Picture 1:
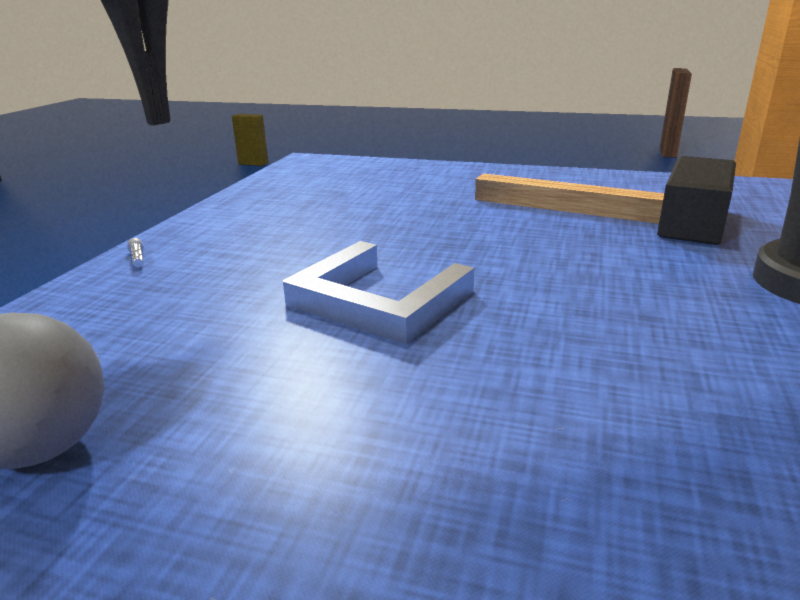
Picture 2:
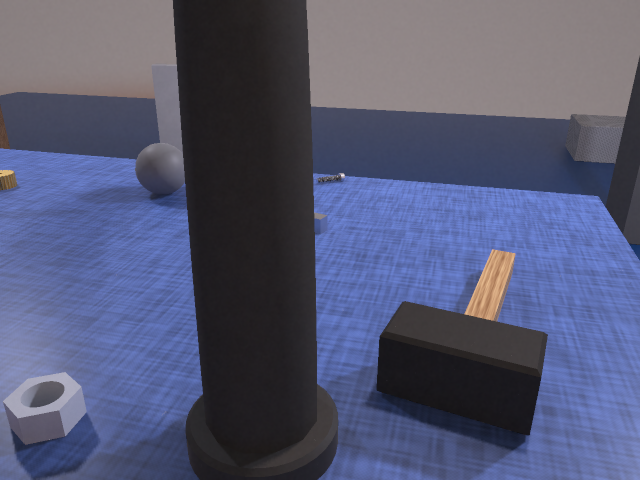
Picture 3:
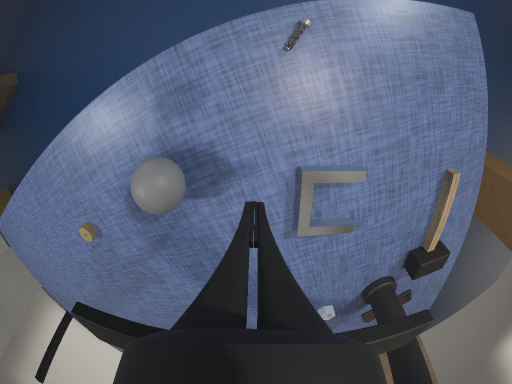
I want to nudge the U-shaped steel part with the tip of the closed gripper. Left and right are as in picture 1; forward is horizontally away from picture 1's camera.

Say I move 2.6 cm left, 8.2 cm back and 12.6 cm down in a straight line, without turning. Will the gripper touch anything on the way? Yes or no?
Yes
